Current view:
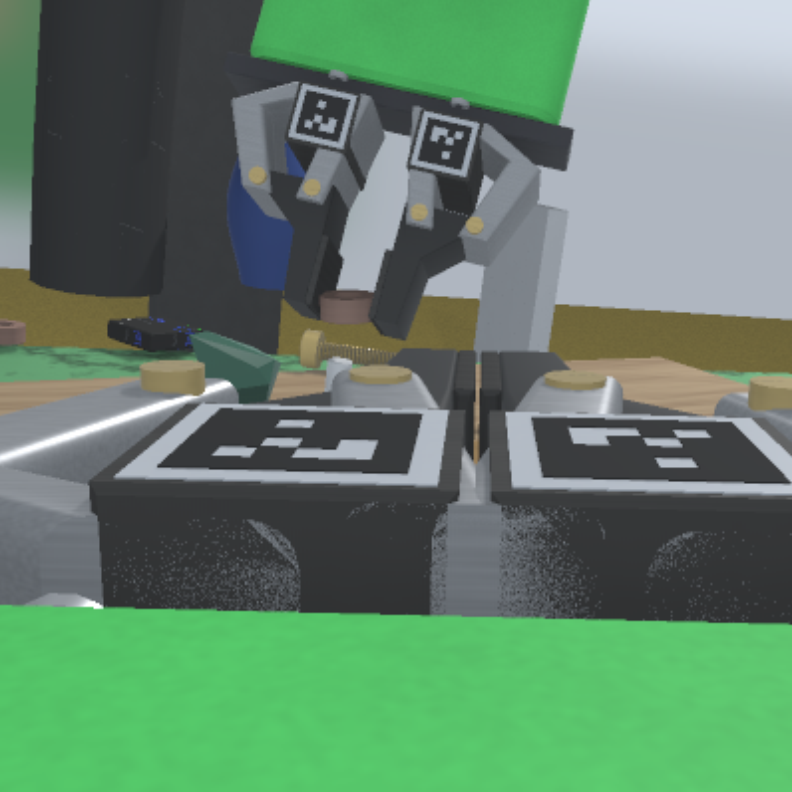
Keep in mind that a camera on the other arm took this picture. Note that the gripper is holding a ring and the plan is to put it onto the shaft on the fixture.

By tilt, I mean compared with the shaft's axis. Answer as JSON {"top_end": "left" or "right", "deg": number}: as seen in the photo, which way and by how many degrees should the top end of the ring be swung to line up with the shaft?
{"top_end": "right", "deg": 7}

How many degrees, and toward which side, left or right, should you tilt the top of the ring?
7 degrees, right

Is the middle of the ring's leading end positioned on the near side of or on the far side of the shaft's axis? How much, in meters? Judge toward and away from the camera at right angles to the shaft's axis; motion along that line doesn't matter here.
Unclear from this view: probably between 0.011 m to the near side and 0.000 m. A closer look or another angle would help.

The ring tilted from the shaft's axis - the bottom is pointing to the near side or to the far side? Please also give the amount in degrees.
far side, 1°

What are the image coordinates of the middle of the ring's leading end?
(349, 318)

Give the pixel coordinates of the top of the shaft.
(340, 360)

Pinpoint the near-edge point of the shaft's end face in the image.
(340, 362)

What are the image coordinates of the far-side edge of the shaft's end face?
(340, 357)

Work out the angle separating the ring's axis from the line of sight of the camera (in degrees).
78°

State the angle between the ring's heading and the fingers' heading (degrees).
26°

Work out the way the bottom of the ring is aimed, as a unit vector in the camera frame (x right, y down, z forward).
[-0.01, 0.96, 0.29]

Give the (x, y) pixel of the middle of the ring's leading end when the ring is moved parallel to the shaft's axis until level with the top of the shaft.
(344, 362)

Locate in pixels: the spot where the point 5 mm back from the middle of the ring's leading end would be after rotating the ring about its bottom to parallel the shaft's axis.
(350, 300)

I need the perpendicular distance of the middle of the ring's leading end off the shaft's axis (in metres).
0.002 m
